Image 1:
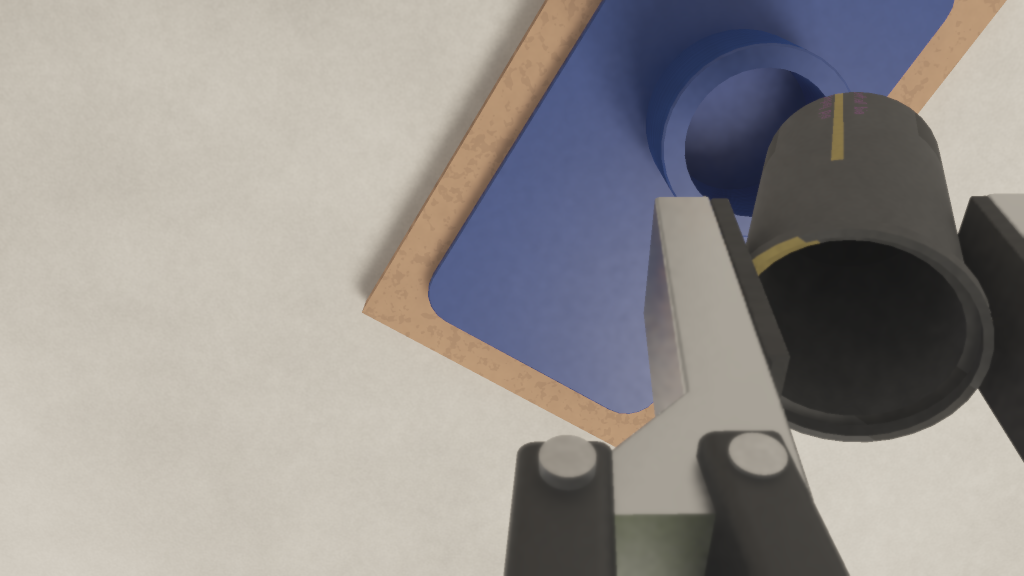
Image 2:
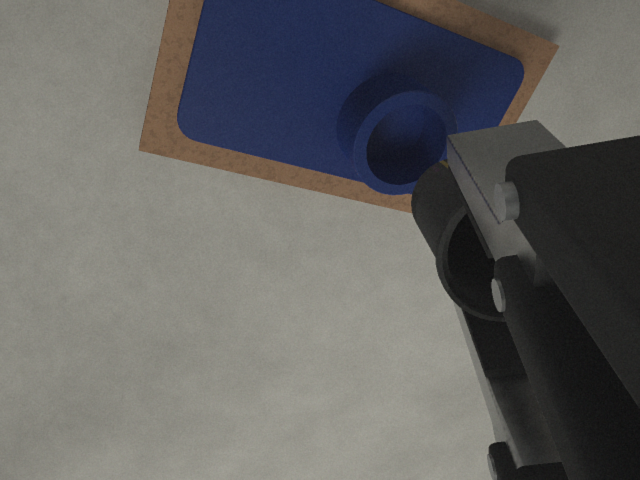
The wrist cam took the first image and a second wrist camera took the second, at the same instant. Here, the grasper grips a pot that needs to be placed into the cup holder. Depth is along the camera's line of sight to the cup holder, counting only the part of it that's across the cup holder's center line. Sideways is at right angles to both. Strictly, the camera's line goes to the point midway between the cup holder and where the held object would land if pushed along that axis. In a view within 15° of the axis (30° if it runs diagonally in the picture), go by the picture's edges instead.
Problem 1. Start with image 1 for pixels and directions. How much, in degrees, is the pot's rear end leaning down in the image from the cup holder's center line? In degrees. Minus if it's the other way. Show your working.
Tip at (849, 170)
30 mm back along its center line: (848, 274)
If it were straight, that would be at (935, 236)
The difference has a component of 43.8 px down in the image
At about 7.66 px/mm, that's 43.8 / 7.66 = 5.7 mm
Its rear end leans asin(5.7 / 30) = 11° that way, so its tip points up in the image
So: 11
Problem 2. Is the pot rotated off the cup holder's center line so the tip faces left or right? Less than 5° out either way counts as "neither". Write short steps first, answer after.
Tip at (849, 170)
30 mm back along its center line: (848, 274)
If it were straight, that would be at (935, 236)
The difference has a component of 73.7 px left
At about 8.05 px/mm, that's 73.7 / 8.05 = 9.2 mm
Its rear end leans asin(9.2 / 30) = 18° that way, so its tip points right
So: right
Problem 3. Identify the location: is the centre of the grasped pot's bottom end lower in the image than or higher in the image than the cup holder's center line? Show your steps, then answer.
Tip at (849, 170), cup holder at (760, 144)
Gap along the axis ≈ 27.8 mm
Pushed straight in, it lands at (796, 129)
Its miss has a component of 15.4 px up in the image
Scale that way ≈ 5.48 px/mm
Offset = 15.4 / 5.48 = 2.8 mm
So: higher
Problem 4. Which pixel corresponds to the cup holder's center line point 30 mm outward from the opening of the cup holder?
(811, 192)
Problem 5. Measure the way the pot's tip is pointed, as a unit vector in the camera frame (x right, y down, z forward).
[0.30, -0.54, 0.79]
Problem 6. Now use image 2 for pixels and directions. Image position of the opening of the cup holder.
(406, 146)
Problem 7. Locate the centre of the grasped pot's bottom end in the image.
(455, 201)
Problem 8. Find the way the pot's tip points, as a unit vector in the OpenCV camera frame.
[0.02, -0.31, 0.95]
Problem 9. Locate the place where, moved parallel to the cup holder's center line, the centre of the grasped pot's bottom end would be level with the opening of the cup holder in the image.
(416, 160)
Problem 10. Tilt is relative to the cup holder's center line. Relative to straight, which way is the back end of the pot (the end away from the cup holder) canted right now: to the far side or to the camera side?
Camera side
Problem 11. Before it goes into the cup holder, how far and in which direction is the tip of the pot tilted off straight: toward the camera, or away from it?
21° away from the camera
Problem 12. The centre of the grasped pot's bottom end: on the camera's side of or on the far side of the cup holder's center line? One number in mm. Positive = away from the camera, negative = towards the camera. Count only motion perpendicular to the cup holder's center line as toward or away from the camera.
6.6
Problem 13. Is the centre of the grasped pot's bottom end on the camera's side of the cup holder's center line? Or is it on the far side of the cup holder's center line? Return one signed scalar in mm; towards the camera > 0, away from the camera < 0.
-6.6
